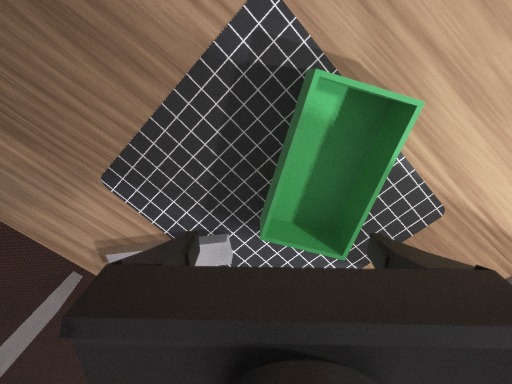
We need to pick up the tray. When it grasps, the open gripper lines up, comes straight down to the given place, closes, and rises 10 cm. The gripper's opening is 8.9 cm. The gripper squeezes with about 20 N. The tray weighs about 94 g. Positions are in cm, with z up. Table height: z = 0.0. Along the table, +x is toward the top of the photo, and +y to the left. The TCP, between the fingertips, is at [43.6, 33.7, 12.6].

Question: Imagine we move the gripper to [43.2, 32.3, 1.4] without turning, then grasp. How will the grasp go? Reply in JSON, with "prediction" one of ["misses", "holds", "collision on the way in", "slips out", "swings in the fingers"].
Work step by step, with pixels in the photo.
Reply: Open fingertips: [242, 176] and [339, 176]
Their height above the table: 1.4 cm
Way in: clear.
The fingers overlap it by 2.7 cm from their tips.
Width at the pads: 0.6 cm
Once gripped, the pads press on it head-on.
Weight: about 94 g
Center of mass: [325, 168], 4.4 cm horizontally from the middle of where it's gripped
The pads can hold that.
Answer: {"prediction": "holds"}

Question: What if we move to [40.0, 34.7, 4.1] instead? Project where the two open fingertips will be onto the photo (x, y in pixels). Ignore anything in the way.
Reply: [213, 220] and [314, 221]

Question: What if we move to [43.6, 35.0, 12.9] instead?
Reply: [174, 243] and [344, 245]

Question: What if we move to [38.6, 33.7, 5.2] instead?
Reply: [223, 240] and [327, 241]

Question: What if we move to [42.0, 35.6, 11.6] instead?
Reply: [174, 253] and [324, 255]
